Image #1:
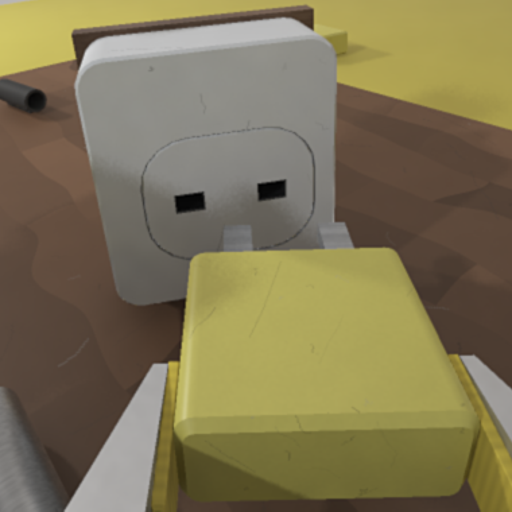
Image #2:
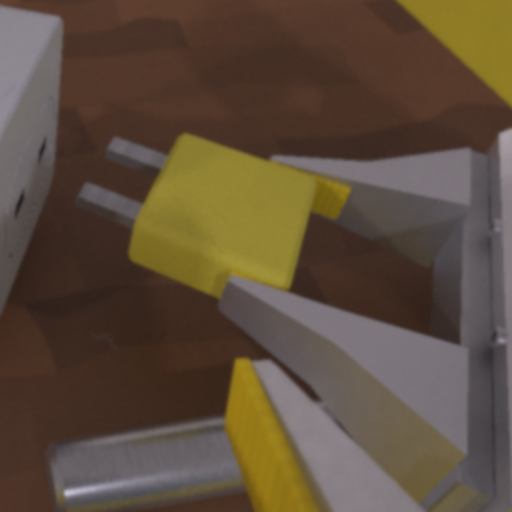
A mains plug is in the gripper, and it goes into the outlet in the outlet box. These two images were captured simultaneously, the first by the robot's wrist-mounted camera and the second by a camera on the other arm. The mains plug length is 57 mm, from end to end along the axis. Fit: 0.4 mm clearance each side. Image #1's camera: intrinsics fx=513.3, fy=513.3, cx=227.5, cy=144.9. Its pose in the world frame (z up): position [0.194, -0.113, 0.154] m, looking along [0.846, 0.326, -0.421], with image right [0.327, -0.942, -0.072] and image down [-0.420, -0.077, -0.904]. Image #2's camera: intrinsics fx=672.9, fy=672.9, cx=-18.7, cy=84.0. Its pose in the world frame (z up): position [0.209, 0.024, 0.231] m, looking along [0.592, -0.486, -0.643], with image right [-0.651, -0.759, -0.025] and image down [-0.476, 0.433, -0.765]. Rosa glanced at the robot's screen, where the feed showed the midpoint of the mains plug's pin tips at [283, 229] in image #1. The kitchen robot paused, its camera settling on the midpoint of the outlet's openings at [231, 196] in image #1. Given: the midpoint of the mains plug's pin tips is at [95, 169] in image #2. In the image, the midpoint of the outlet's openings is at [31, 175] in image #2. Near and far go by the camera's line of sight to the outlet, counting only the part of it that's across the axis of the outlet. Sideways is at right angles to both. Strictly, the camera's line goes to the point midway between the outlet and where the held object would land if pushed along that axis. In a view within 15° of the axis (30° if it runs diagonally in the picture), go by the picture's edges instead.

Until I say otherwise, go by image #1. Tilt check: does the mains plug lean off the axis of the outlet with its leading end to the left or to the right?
right
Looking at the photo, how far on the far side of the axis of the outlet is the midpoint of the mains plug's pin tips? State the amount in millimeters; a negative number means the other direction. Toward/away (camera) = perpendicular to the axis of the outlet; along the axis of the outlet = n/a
3.8
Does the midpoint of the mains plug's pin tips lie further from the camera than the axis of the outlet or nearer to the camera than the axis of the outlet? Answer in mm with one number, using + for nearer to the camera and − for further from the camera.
-3.8
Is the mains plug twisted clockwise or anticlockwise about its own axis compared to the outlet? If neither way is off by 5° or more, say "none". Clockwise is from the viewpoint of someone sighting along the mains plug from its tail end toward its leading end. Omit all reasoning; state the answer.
none
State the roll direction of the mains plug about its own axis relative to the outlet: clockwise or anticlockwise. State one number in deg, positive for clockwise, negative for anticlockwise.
2.2
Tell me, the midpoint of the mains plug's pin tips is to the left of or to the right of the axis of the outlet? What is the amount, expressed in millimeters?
right, 8.9 mm
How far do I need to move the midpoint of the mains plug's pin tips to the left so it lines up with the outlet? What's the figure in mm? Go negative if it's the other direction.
8.9
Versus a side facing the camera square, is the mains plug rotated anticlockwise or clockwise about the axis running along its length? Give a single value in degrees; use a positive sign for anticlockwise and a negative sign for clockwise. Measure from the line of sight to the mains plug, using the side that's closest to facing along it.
-9.1
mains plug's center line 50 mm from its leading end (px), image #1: [317, 421]
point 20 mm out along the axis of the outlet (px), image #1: [246, 239]
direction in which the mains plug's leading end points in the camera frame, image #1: [0.00, -0.42, 0.91]
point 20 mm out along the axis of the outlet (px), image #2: [99, 193]
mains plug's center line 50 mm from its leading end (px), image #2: [270, 236]
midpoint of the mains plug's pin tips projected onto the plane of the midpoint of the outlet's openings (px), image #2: [40, 155]
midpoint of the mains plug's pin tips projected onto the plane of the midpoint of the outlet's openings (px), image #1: [267, 195]
